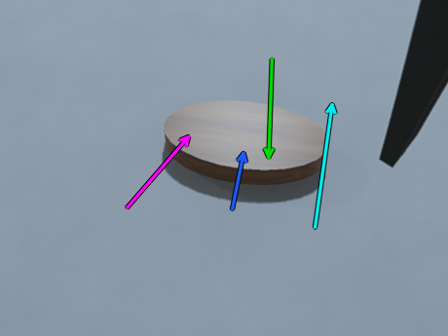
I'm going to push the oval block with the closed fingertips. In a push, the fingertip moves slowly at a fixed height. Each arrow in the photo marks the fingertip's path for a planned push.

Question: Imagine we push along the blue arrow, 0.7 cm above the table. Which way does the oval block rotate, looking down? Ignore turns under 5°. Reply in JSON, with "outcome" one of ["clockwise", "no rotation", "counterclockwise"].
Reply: {"outcome": "no rotation"}

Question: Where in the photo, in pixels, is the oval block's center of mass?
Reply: (245, 142)

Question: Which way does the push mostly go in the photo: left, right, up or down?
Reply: up

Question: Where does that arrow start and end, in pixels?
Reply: From (232, 209) to (243, 153)
